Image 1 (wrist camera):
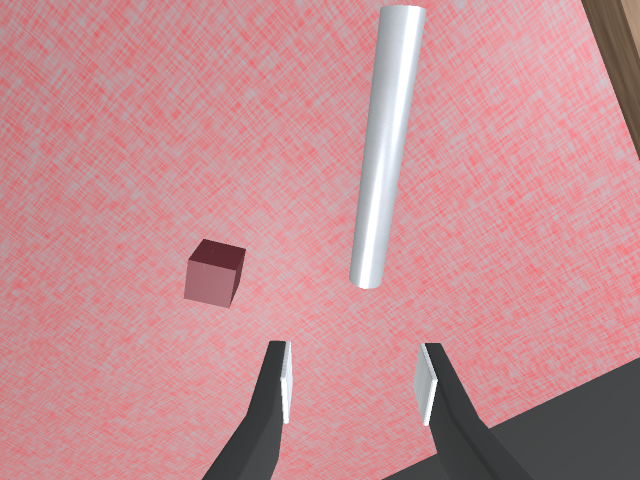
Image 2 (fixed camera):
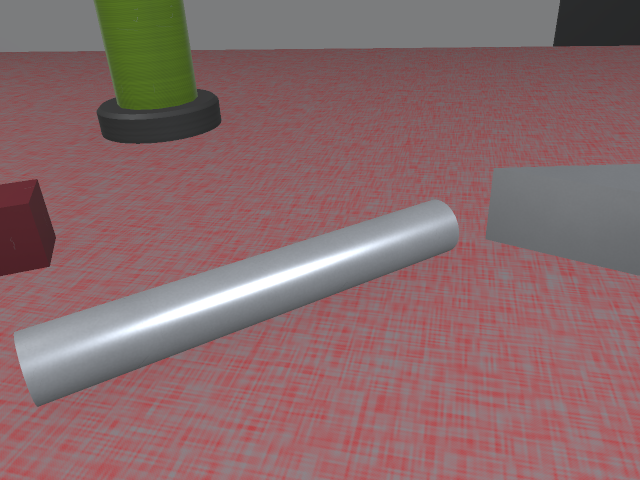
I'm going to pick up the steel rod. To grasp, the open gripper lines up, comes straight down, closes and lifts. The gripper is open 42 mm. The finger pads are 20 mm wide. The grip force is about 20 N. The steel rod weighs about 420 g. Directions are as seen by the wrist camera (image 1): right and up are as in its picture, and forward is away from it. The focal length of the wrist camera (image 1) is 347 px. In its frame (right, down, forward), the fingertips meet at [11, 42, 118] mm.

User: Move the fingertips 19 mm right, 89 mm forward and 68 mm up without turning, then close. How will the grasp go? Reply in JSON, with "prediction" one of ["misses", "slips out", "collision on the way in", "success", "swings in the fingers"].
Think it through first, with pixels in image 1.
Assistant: Open fingertips: [335, 196] and [406, 196]
Their height above the table: 8 mm
Way in: clear.
The fingers overlap it by 13 mm from their tips.
Width at the pads: 22 mm
Once gripped, the pads press on it head-on.
Weight: about 420 g
Center of mass: [381, 166], 18 mm horizontally from the middle of where it's gripped
The pads can hold that.
Answer: {"prediction": "success"}

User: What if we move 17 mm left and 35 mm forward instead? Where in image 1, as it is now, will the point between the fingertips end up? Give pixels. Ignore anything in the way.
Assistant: [308, 335]

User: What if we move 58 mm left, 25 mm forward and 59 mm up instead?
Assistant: [206, 198]

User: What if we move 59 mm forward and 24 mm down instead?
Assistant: [342, 370]

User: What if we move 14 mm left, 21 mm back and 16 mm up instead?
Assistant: [312, 332]

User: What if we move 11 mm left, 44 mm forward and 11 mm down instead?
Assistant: [321, 354]

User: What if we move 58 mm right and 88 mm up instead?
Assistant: [525, 105]

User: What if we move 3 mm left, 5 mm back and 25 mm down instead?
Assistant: [345, 448]

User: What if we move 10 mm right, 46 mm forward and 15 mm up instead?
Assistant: [365, 296]
